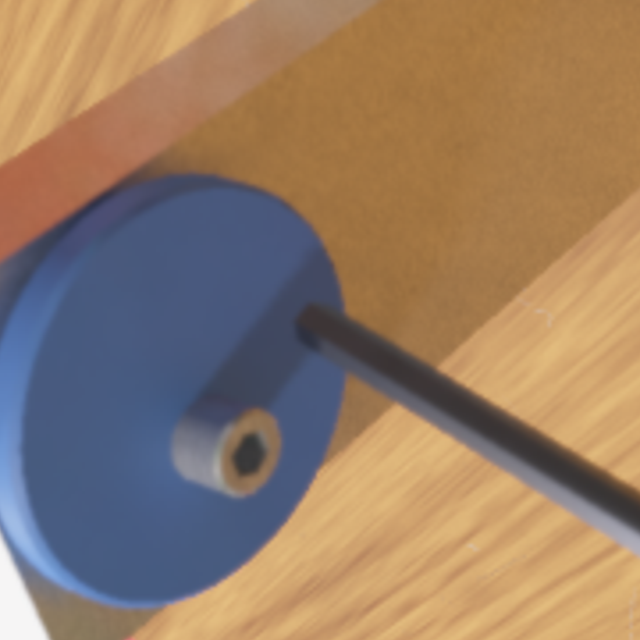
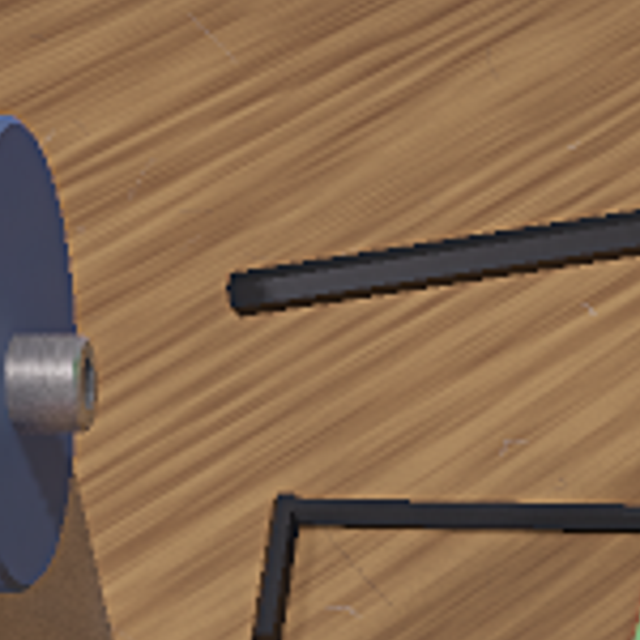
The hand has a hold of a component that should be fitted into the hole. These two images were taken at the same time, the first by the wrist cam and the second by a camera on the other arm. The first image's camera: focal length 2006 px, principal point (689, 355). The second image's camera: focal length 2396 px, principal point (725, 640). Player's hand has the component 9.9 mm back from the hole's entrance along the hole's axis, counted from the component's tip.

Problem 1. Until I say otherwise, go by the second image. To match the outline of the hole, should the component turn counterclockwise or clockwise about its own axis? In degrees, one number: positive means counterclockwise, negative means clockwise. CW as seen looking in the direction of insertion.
+5
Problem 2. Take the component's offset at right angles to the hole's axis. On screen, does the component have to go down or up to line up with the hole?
Down
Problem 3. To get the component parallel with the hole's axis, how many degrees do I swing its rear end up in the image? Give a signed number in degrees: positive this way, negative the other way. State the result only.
-9
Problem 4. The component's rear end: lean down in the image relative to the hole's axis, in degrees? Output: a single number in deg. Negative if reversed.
-9
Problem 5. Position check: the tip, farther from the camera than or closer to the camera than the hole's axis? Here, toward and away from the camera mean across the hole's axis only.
Farther
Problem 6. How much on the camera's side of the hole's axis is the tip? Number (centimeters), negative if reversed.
-1.36
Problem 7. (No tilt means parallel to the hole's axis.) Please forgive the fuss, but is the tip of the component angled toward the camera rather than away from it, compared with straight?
No
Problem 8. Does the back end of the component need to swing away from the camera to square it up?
Yes
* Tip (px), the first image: (311, 321)
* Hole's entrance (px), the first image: (250, 454)
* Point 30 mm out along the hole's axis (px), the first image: (509, 550)
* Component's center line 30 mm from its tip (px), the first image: (540, 461)
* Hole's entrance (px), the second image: (88, 384)
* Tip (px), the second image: (232, 295)
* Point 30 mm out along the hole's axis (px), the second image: (451, 387)
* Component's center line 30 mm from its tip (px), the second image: (564, 244)
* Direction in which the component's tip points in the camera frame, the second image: [-0.98, 0.13, 0.12]
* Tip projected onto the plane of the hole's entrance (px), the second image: (119, 294)
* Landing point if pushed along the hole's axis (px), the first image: (228, 295)
